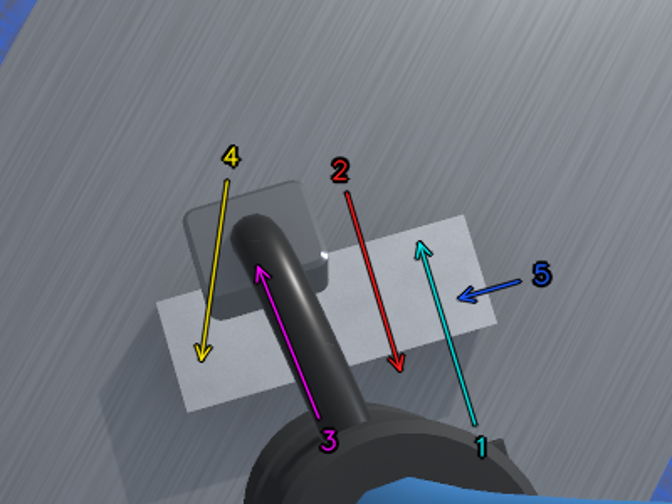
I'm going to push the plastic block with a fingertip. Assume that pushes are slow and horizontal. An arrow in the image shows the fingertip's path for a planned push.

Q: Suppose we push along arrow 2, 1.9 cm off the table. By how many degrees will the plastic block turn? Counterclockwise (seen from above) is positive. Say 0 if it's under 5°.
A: -46
